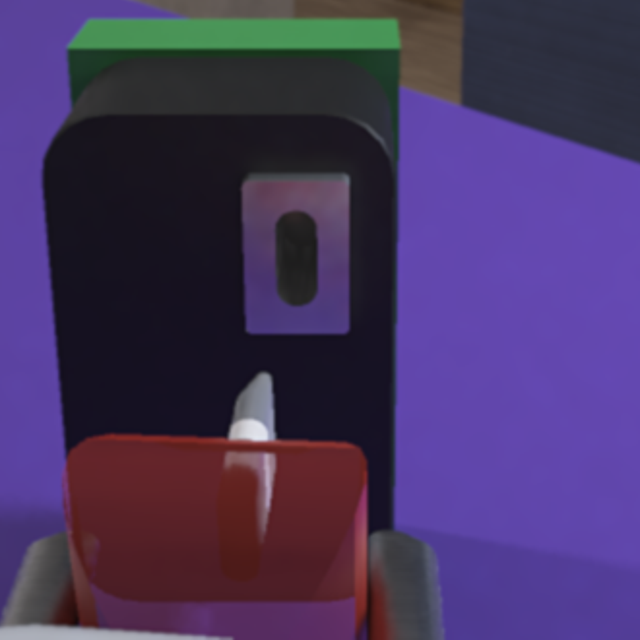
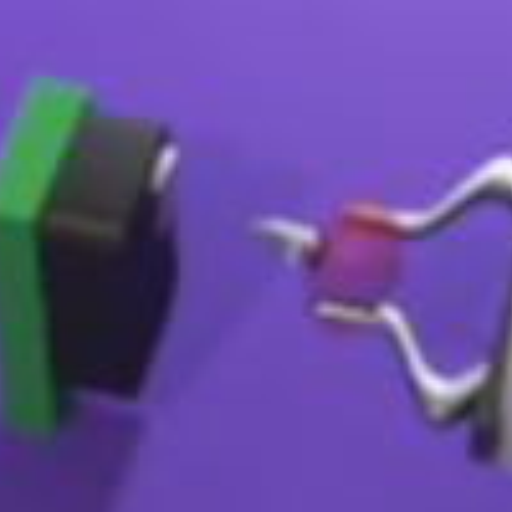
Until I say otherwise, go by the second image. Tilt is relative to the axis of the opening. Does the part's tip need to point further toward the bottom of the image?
Yes
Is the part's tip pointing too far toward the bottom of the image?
No
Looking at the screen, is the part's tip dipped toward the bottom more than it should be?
No
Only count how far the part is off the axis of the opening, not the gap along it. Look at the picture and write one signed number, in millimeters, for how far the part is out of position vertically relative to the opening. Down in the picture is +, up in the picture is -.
+4.3 mm
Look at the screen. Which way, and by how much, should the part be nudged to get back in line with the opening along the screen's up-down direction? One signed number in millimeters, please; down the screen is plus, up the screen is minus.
-4.3 mm
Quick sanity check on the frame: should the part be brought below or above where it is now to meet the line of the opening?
Above
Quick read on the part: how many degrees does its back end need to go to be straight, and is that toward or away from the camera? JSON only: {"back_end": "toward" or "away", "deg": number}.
{"back_end": "toward", "deg": 4}
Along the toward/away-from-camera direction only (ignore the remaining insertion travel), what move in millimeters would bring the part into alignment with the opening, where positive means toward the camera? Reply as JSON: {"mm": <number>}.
{"mm": 1.6}
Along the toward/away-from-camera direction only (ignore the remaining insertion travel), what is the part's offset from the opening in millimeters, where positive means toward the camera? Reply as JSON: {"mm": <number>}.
{"mm": -1.6}
